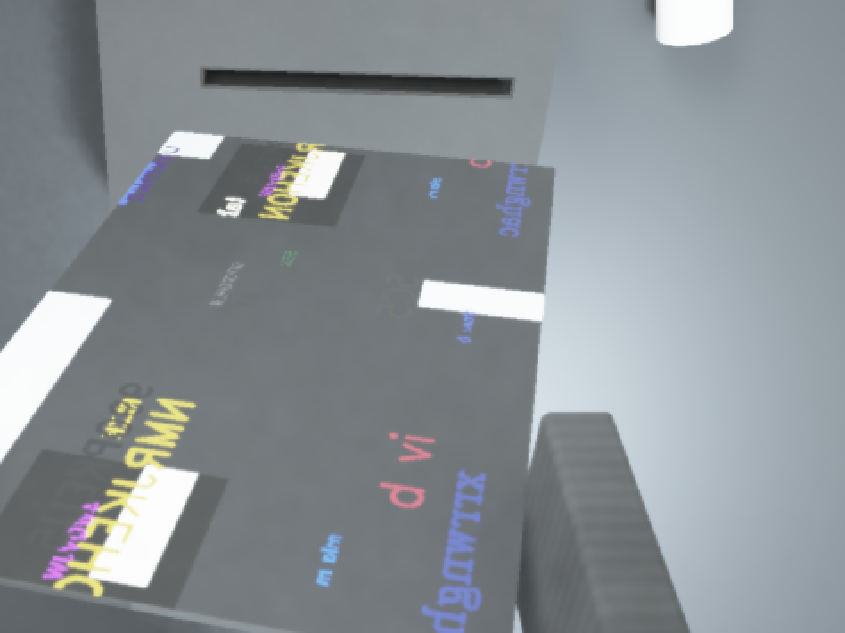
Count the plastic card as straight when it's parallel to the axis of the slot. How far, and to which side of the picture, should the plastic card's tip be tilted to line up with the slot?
14° to the left
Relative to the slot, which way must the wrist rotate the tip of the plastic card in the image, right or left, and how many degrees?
Left, 14 degrees
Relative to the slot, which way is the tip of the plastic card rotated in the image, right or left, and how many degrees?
Right, 14 degrees
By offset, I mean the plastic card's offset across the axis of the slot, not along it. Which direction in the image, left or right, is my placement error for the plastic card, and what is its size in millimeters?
Left, 1.9 mm
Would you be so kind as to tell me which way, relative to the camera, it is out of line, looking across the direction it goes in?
Toward the camera
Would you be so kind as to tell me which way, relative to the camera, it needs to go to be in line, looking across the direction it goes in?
Away from the camera
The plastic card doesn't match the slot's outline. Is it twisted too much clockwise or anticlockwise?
anticlockwise
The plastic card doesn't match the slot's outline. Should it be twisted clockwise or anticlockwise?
clockwise
